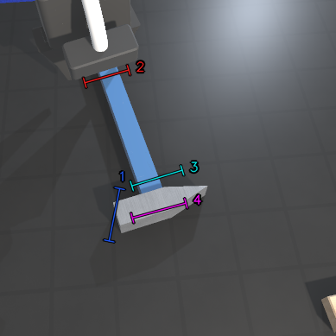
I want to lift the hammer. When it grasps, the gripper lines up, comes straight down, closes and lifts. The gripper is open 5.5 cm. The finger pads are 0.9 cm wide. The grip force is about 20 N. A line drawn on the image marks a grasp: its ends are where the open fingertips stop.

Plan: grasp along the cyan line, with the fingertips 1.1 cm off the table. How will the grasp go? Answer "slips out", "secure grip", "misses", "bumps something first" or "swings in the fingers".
secure grip
